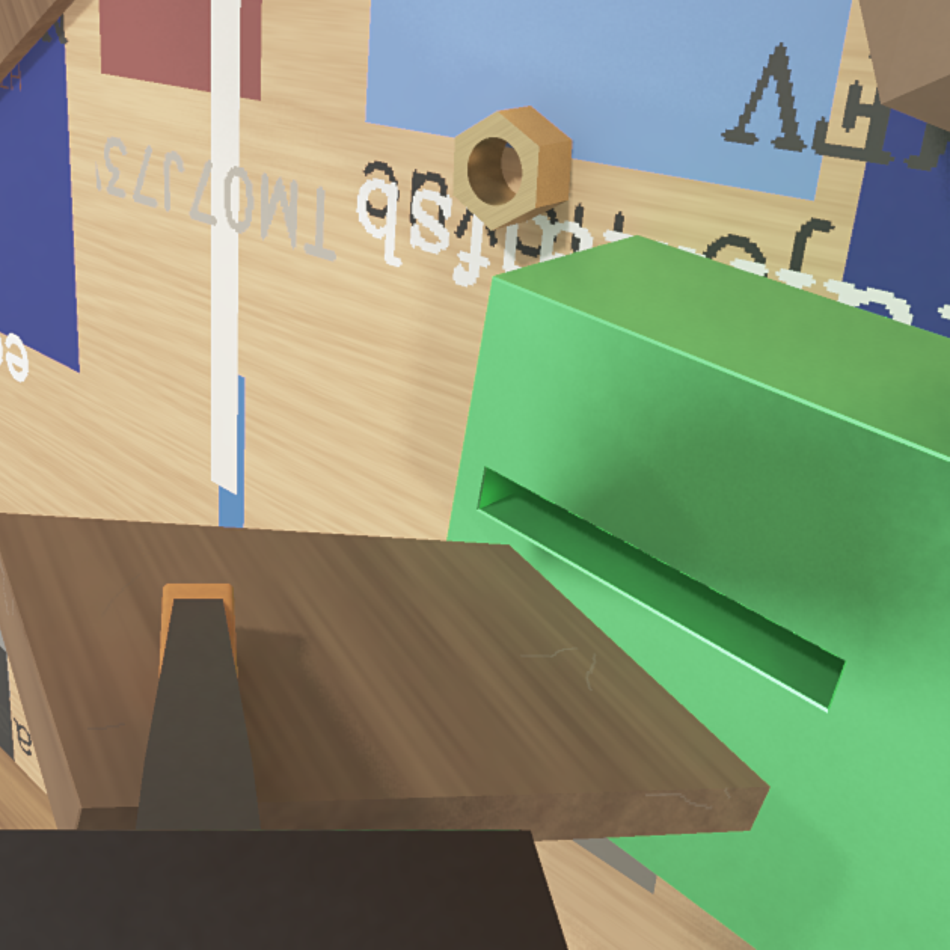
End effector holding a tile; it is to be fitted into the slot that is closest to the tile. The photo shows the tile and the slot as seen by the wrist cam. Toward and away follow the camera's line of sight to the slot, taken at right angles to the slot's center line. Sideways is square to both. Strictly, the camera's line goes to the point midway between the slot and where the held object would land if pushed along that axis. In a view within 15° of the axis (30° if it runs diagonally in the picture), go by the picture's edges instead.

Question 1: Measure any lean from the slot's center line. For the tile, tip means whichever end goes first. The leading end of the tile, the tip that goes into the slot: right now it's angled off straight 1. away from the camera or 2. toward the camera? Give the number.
2

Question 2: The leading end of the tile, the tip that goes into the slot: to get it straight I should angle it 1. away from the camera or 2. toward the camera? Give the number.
1

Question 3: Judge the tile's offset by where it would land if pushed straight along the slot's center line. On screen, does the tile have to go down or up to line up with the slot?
Up

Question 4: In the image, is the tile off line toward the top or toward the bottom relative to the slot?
Toward the bottom

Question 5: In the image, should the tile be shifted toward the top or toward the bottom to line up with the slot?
Toward the top

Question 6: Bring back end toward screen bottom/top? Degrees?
Toward screen bottom, 24.2°

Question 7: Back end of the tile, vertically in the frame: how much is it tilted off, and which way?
24.2°, up
